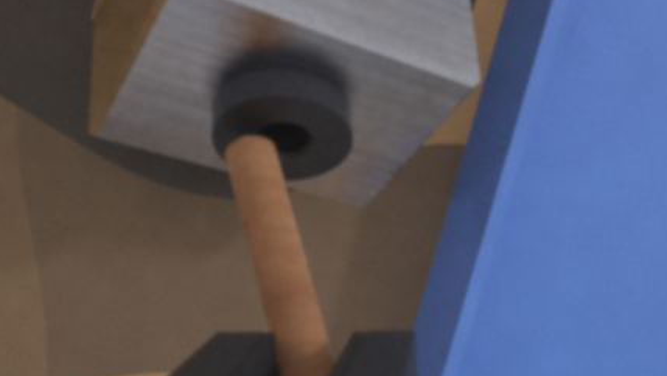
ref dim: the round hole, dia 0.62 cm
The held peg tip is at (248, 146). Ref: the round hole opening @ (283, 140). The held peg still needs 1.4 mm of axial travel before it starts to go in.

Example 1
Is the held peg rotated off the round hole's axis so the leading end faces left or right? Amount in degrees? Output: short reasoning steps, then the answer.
Leading end at (248, 146)
20 mm back along its center line: (287, 291)
If it were straight, that would be at (251, 295)
The difference has a component of 35.5 px right
At about 9.35 px/mm, that's 35.5 / 9.35 = 3.8 mm
Its tail end leans asin(3.8 / 20) = 11° that way, so its leading end points left
=> 11° left
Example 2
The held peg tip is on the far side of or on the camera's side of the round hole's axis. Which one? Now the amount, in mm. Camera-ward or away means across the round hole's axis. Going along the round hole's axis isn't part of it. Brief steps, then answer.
Leading end at (248, 146), round hole at (283, 140)
Gap along the axis ≈ 1.4 mm
Pushed straight in, it lands at (248, 136)
Its miss has a component of 3.1 px towards the camera
Scale that way ≈ 5.19 px/mm
Offset = 3.1 / 5.19 = 0.6 mm
=> 0.6 mm to the camera's side
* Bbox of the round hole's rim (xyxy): [256, 124, 309, 156]
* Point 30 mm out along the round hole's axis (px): (292, 366)
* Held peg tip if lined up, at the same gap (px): (283, 150)
